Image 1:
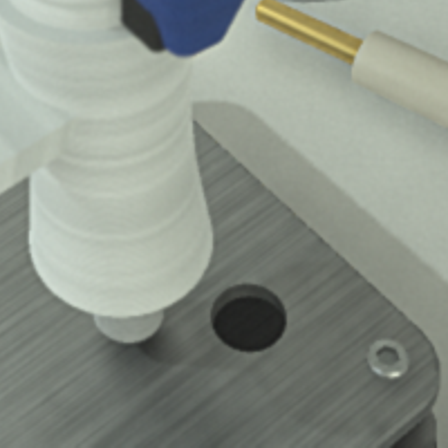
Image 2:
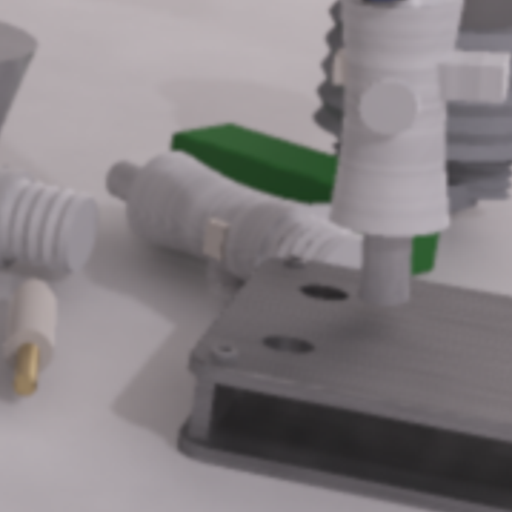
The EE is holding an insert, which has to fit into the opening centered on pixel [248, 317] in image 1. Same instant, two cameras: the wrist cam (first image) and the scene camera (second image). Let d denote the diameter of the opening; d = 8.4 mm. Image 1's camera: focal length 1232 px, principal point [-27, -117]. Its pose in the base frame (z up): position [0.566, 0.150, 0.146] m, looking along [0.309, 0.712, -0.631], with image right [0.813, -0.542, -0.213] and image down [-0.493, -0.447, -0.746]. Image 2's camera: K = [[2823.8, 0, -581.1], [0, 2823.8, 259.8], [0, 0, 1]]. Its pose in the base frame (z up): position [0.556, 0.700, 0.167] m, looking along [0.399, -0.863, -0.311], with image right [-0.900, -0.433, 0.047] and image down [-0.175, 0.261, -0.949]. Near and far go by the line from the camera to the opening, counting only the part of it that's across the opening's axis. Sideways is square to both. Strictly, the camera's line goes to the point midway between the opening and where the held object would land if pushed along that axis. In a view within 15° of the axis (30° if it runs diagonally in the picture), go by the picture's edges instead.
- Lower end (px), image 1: [128, 312]
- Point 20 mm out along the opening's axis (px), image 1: [234, 213]
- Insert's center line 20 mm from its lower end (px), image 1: [116, 198]
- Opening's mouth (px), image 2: [324, 292]
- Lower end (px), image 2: [383, 299]
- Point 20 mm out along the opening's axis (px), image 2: [341, 182]
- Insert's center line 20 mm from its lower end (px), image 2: [390, 185]
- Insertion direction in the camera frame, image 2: [-0.05, 0.95, 0.31]
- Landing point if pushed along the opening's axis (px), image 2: [380, 316]
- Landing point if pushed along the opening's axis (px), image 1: [131, 326]

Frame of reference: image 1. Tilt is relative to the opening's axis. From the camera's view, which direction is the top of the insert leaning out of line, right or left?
Right

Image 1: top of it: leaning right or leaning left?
right

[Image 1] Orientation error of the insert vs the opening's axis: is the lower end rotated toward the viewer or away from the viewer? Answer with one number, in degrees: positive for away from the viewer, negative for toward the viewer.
-3

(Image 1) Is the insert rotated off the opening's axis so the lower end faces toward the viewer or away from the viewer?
Toward

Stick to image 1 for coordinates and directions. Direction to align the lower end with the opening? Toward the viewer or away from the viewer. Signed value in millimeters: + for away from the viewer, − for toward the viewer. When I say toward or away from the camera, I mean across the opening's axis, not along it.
-1

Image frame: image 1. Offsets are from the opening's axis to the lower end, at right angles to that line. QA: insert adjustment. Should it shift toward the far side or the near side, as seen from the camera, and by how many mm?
Near side, 1 mm

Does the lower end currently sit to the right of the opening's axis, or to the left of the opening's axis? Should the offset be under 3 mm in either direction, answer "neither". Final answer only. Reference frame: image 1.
Left
